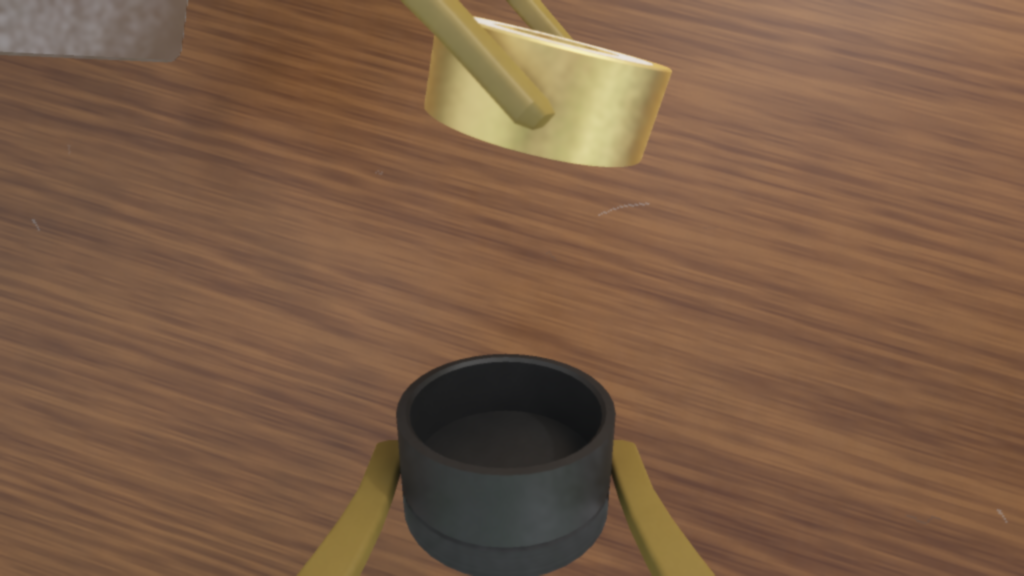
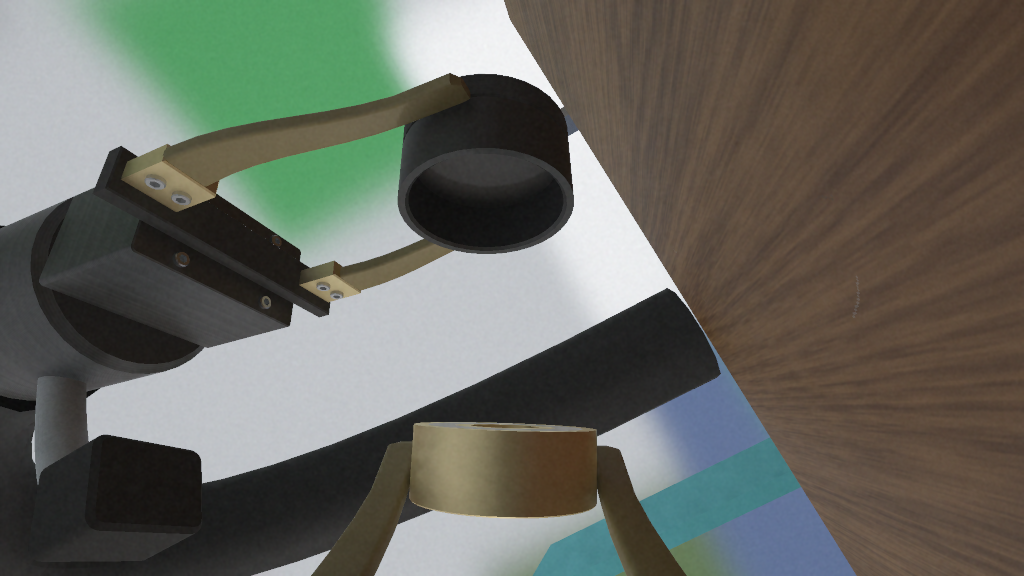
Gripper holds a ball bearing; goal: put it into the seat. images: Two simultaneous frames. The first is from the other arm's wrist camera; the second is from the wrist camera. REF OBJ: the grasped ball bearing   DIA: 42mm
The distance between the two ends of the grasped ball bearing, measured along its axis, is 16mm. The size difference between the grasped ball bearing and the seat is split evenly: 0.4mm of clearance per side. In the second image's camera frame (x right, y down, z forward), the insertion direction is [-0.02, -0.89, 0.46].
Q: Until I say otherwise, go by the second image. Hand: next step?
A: Swing the ball bearing's back end 2.6° to the right and 15.0° toward the viewer, pivoting on its leading end. Shift the ball bearing 4 mm to the left and 4 mm toward the viewer. Then push it straight in.

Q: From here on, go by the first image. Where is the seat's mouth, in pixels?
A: (505, 402)

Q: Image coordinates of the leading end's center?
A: (534, 128)

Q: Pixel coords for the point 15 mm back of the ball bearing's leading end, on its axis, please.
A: (554, 44)

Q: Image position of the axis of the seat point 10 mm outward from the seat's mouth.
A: (505, 363)

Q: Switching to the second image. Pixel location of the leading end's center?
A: (505, 426)

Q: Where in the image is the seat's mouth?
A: (486, 208)

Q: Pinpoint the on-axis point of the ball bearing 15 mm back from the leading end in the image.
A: (503, 494)

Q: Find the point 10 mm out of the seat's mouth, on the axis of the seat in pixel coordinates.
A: (486, 239)

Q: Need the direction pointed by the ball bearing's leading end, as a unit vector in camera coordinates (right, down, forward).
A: [0.03, -0.98, 0.21]

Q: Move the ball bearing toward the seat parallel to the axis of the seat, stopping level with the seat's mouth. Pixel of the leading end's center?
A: (501, 217)

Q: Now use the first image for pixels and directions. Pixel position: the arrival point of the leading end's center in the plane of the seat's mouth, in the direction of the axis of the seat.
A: (529, 397)

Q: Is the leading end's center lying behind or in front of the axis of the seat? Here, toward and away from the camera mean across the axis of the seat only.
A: behind

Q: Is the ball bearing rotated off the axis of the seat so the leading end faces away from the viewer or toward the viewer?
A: away

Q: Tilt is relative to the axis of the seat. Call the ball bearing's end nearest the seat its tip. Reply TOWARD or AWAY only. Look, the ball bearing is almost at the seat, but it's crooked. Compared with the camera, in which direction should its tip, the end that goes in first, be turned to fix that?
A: TOWARD
